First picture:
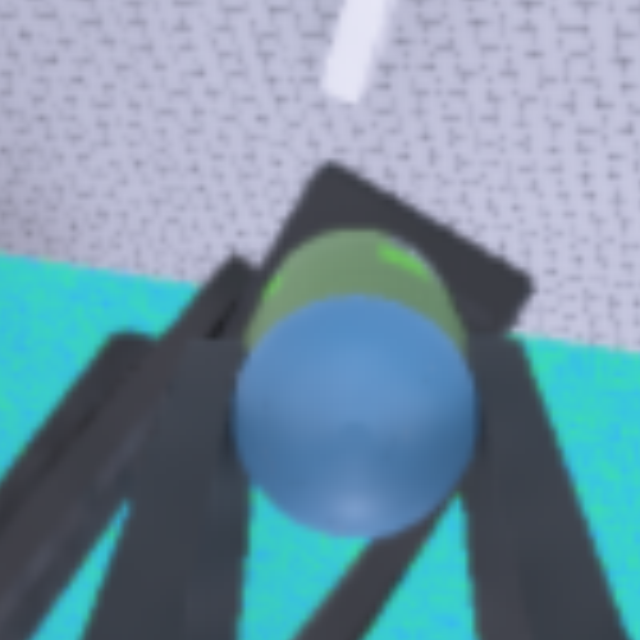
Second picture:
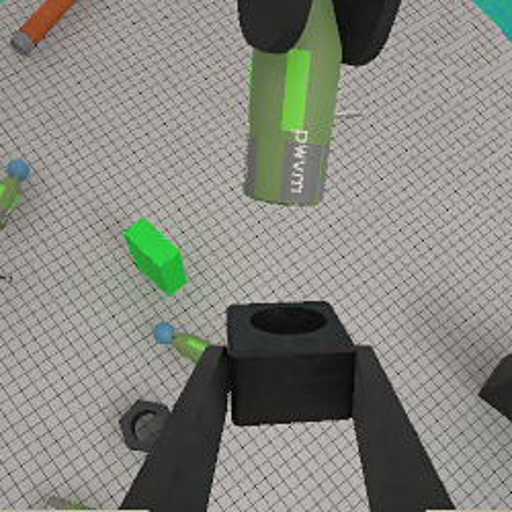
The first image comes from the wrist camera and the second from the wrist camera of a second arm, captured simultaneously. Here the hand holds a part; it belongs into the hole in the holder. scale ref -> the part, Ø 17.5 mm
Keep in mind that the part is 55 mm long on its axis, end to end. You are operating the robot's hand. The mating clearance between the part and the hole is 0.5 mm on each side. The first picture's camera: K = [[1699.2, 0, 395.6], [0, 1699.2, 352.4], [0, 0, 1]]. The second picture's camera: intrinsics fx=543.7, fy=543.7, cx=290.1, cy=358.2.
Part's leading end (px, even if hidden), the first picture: [356, 324]
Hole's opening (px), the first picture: [375, 329]
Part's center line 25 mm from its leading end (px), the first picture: [356, 364]
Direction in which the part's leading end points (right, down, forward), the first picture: [-0.02, -0.14, 0.99]
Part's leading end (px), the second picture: [282, 197]
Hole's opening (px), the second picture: [288, 319]
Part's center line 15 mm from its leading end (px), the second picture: [290, 122]
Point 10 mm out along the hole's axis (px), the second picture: [288, 278]
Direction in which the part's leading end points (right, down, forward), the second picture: [-0.11, 0.89, 0.45]
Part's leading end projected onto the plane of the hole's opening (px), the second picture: [282, 318]
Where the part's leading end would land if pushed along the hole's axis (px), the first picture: [371, 314]
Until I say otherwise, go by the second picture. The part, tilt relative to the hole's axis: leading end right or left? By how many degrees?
6° left
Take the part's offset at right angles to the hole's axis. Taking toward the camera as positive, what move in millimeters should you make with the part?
1.1 mm
